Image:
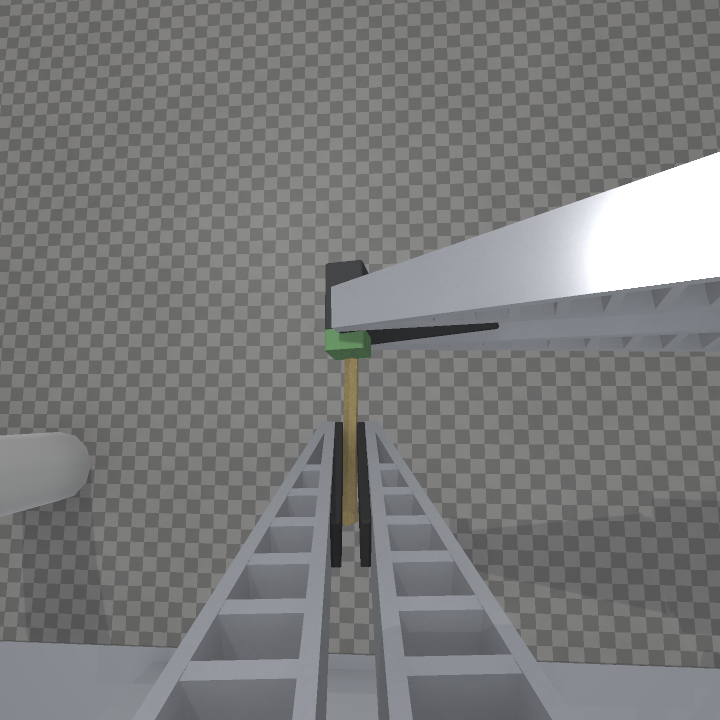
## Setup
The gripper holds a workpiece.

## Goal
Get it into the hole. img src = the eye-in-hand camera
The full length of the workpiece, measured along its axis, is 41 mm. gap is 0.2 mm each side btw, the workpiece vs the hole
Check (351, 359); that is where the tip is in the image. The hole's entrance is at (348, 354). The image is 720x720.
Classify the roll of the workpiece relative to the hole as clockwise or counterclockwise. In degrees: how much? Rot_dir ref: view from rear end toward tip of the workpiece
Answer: Hard to tell from this view: somewhere between 25.0° clockwise and 8.0° counterclockwise. A closer look or another angle would help.

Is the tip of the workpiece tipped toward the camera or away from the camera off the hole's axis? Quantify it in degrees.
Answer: toward, 1.1°

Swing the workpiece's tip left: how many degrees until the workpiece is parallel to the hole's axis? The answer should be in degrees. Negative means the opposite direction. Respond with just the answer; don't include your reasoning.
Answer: 1.4

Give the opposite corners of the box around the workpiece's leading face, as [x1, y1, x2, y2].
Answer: [344, 357, 358, 360]

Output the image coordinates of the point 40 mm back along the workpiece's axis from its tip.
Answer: (349, 521)

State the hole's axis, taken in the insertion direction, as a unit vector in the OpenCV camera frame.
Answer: [-0.01, -0.97, 0.24]

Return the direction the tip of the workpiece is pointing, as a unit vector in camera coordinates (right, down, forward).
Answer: [0.01, -0.97, 0.23]

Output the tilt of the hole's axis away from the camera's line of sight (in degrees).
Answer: 75.2°

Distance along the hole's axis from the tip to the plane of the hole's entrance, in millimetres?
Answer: 1.6 mm

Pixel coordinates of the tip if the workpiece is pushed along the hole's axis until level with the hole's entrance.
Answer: (351, 353)

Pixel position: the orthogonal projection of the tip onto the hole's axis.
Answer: (348, 360)

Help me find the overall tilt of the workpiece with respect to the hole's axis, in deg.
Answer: 1.7°
